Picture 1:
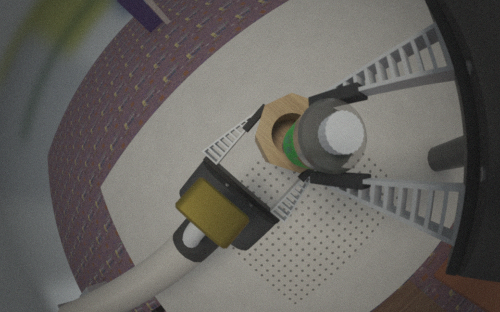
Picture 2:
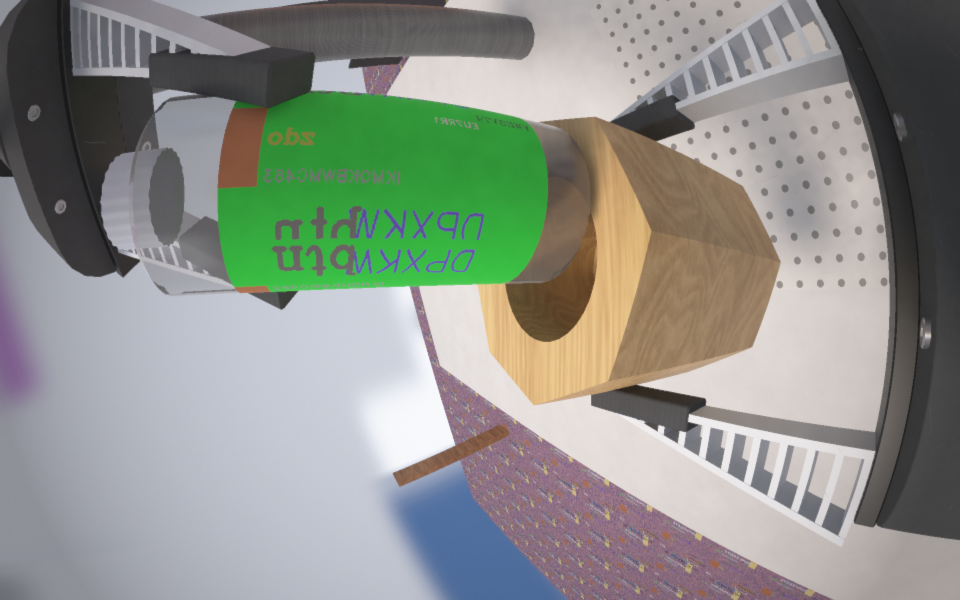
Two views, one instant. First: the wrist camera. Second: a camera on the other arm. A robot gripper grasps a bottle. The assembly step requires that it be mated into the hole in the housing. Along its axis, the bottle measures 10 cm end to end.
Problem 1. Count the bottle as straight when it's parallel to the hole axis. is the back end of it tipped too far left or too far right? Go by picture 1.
left
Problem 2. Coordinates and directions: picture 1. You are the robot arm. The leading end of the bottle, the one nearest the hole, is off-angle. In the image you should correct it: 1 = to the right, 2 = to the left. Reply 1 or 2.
2
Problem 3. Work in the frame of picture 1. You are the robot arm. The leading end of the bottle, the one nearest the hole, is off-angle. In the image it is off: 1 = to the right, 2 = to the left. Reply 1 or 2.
1
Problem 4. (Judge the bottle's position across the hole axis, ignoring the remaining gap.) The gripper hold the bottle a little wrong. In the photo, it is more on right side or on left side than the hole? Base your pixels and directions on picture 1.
Right side
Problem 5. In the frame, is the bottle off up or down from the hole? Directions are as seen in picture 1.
down
